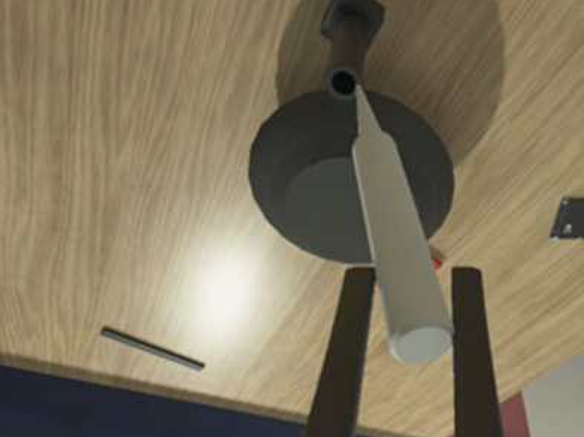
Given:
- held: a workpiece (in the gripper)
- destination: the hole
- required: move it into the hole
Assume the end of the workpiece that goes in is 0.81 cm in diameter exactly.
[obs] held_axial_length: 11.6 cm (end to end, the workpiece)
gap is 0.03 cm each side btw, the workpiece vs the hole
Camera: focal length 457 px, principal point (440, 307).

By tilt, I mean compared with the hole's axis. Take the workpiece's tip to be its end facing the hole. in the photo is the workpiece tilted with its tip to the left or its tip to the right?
left

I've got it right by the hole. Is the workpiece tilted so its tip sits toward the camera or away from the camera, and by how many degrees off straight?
Tip away from the camera, 6°

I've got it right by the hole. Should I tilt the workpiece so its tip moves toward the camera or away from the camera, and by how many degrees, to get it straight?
Tip toward the camera, 6°

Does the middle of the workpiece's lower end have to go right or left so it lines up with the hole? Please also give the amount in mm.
5.1 mm left

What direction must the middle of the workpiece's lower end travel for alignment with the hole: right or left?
Left

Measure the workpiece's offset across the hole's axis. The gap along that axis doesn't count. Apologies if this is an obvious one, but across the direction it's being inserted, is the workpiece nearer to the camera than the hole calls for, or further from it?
nearer
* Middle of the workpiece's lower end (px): (358, 87)
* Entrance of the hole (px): (343, 83)
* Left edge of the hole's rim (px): (331, 80)
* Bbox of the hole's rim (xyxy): [331, 71, 356, 95]
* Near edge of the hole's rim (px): (345, 71)
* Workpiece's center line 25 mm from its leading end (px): (366, 119)
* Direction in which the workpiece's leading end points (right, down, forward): [-0.22, -0.72, 0.66]
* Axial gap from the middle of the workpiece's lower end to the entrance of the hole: 3.4 mm
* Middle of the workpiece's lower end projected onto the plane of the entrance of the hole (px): (358, 82)
